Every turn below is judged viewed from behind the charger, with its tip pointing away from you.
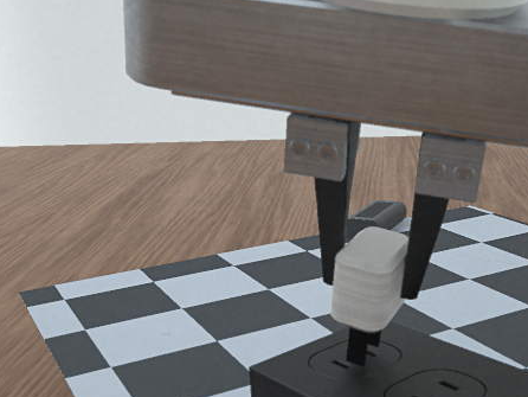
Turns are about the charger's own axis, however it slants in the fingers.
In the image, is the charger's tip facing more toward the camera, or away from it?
Away
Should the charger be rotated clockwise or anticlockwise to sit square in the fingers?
Anticlockwise
